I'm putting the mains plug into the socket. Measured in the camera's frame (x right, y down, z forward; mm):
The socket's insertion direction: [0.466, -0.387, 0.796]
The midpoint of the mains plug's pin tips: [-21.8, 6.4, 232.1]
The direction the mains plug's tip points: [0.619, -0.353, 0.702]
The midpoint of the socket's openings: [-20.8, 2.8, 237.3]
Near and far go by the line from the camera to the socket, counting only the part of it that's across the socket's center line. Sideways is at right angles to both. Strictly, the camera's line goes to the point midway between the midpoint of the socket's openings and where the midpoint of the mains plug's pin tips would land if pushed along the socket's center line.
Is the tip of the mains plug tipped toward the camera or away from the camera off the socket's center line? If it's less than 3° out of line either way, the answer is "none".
toward
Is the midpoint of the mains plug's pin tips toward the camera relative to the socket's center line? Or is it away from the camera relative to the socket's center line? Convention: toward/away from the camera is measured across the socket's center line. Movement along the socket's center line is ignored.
toward
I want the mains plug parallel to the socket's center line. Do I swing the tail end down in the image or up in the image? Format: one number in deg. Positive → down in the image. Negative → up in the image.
7
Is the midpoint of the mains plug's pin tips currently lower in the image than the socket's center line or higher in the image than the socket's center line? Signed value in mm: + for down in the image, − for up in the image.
2.1
